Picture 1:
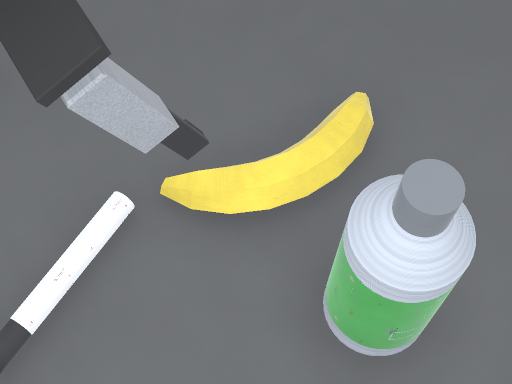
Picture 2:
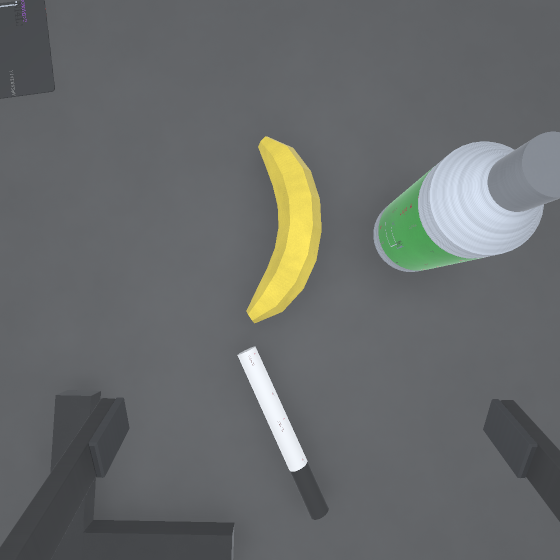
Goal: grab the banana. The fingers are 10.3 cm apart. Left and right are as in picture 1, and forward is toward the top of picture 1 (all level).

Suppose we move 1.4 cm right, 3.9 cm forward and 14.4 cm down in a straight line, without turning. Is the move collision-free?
Yes.
